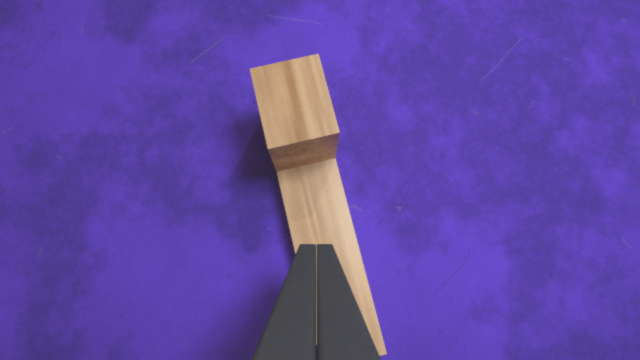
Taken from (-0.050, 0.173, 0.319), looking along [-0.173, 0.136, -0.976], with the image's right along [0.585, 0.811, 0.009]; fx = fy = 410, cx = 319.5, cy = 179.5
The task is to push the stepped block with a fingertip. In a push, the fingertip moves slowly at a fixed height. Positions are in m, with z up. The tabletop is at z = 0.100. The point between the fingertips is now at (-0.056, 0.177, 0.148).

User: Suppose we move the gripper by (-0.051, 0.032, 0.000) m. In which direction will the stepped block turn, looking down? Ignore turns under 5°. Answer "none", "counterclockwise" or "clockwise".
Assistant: none
